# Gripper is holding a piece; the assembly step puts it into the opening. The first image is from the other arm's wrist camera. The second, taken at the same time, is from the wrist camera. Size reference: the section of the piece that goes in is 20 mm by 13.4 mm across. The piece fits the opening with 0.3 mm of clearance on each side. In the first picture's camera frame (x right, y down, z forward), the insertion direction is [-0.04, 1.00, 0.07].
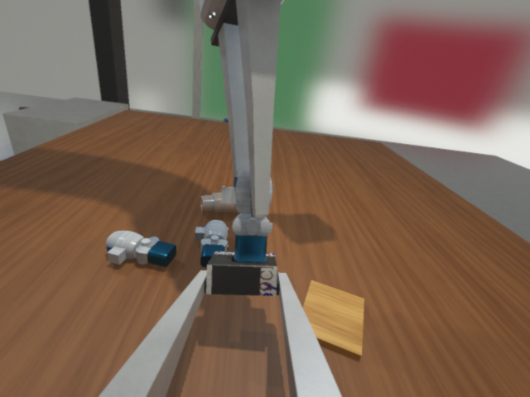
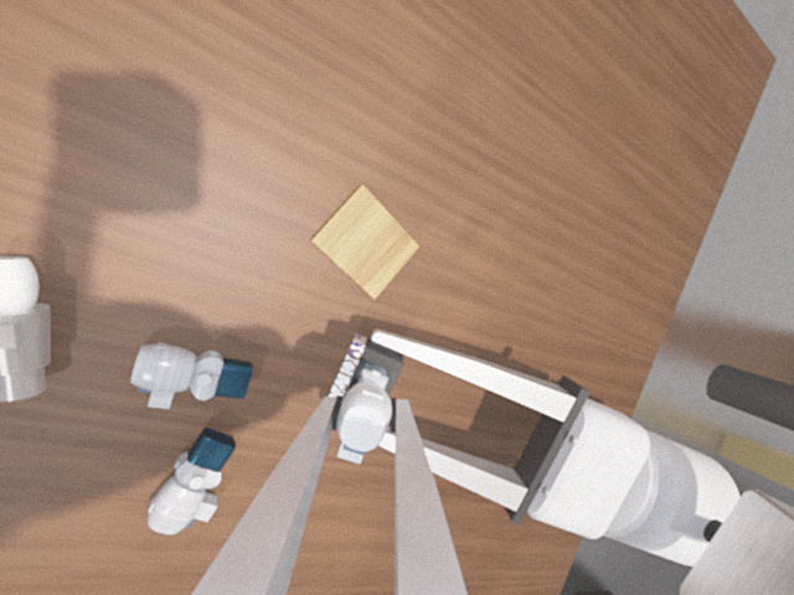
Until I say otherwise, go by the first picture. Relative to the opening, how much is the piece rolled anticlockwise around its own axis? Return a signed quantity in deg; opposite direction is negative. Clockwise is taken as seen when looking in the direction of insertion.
5
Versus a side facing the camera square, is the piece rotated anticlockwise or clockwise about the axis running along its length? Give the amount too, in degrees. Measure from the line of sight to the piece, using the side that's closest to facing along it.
3° anticlockwise
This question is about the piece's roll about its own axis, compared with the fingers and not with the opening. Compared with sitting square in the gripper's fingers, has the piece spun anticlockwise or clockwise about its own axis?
Clockwise
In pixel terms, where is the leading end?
(250, 259)
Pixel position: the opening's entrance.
(247, 258)
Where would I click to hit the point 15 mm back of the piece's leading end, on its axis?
(251, 235)
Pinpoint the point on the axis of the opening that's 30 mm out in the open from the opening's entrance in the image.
(249, 212)
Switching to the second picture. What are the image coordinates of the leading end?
(369, 382)
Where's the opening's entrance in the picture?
(365, 384)
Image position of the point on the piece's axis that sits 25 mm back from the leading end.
(366, 400)
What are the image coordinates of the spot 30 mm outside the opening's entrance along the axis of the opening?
(362, 407)
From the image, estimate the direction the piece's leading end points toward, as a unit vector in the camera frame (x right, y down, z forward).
[-0.02, -0.11, 0.99]
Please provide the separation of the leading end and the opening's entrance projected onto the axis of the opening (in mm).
0.4
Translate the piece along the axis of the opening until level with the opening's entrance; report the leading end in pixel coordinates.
(369, 382)
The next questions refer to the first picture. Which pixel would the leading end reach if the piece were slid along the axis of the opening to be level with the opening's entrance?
(250, 259)
